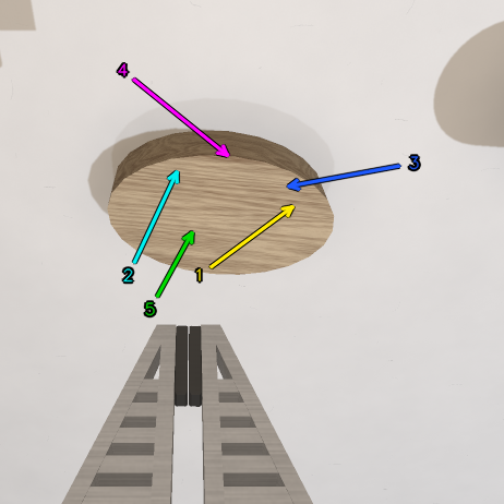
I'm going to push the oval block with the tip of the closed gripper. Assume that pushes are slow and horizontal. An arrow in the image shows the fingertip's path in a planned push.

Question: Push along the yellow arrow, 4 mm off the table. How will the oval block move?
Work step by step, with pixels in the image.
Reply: The push goes from (211, 266) to (292, 207).
In the image, it goes mostly right.
The center of mass is at (220, 205). Projected to the push's height, it's at (219, 195).
The push's line passes below the center of mass.
Pushing right, below the center of mass, turns it counterclockwise.
Answer: It slides, and turns counterclockwise by about 30° (seen from above).
